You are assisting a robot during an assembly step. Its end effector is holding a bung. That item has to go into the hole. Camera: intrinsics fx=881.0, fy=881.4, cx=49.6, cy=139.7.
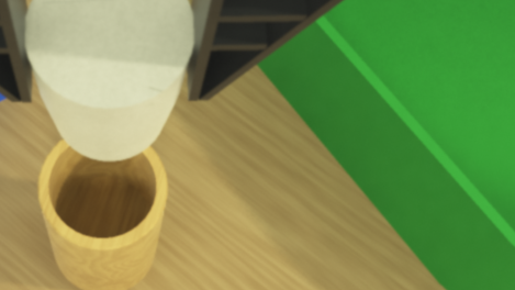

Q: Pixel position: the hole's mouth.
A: x=102, y=185
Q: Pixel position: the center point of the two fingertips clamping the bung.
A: x=109, y=70
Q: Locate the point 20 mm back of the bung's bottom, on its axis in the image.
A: x=109, y=61
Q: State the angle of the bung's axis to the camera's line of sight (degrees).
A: 22 deg
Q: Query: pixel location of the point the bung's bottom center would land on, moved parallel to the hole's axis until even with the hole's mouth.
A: x=110, y=176
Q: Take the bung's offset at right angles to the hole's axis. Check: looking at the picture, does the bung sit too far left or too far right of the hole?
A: Too far right
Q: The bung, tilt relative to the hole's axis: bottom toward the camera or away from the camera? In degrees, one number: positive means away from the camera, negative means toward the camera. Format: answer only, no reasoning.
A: 0
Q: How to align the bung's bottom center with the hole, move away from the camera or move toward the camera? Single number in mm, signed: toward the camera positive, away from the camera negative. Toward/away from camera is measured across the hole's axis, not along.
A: 2.1
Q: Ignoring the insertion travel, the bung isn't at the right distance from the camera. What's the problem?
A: It's too far from the camera.
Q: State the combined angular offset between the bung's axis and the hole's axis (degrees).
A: 0 deg
